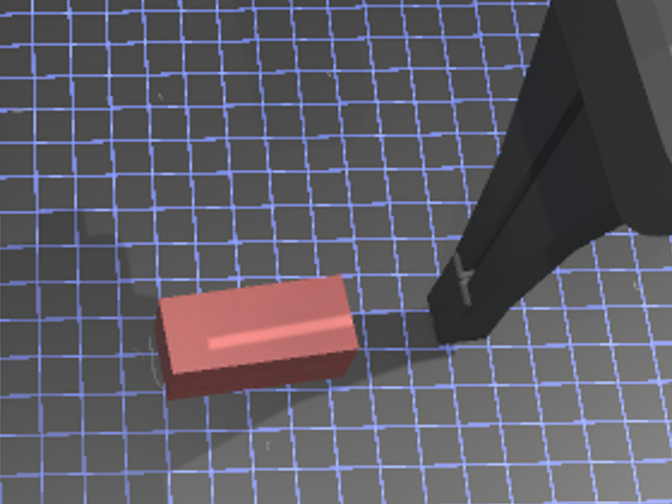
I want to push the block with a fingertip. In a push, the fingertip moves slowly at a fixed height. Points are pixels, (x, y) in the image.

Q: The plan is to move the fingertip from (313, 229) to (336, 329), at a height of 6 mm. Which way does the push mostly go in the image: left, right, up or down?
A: down

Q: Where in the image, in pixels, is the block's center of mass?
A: (253, 338)

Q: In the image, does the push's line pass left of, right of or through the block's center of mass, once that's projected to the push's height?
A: Right of it

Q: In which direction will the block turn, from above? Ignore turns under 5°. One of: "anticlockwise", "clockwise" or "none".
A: clockwise
